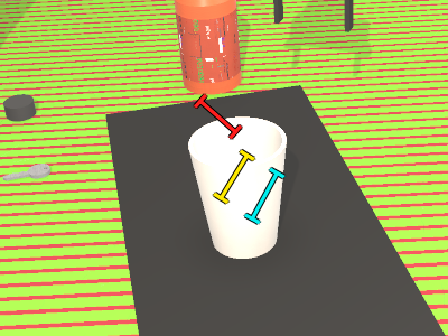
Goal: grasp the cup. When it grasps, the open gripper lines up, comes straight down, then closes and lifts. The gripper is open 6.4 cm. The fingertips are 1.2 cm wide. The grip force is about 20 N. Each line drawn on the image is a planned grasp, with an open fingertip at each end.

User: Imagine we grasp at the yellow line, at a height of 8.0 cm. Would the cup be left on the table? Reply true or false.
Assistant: false
